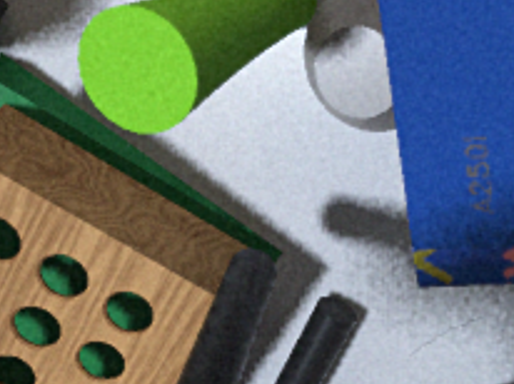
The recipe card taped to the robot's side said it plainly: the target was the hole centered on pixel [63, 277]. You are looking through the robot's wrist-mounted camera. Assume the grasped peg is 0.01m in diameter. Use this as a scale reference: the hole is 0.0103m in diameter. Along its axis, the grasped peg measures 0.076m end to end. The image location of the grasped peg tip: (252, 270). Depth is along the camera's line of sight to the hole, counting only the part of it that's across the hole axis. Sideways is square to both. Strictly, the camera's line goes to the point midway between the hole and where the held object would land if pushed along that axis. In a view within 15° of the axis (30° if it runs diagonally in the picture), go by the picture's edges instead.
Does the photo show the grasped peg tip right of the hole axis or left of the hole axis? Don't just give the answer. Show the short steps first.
Tip at (252, 270), hole at (63, 277)
Gap along the axis ≈ 1.4 mm
Pushed straight in, it lands at (254, 267)
Its miss has a component of 163.3 px right
Scale that way ≈ 5.0 px/mm
Offset = 163.3 / 5.0 = 32.7 mm
Final answer: Right
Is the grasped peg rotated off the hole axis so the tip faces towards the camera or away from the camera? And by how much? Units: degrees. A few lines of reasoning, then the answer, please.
Tip at (252, 270)
30 mm back along its center line: (223, 344)
If it were straight, that would be at (223, 344)
The difference has a component of 0.0 px away from the camera
At about 4.46 px/mm, that's 0.0 / 4.46 = 0.0 mm
Its tail end leans asin(0.0 / 30) = 0° that way
Final answer: 0°
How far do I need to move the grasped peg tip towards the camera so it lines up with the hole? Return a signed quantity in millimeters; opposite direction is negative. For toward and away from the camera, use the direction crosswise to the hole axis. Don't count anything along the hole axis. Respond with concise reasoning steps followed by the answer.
Tip at (252, 270), hole at (63, 277)
Gap along the axis ≈ 1.4 mm
Pushed straight in, it lands at (254, 267)
Its miss has a component of 99.8 px towards the camera
Scale that way ≈ 4.04 px/mm
Offset = 99.8 / 4.04 = 24.7 mm
Final answer: -24.7
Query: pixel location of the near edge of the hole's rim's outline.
(72, 259)
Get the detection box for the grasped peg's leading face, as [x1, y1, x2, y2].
[229, 248, 276, 291]
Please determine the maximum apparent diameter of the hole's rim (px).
52 px
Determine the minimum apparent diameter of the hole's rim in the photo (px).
40 px
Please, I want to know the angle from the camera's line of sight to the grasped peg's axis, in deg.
30°
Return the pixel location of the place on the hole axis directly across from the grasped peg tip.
(61, 280)
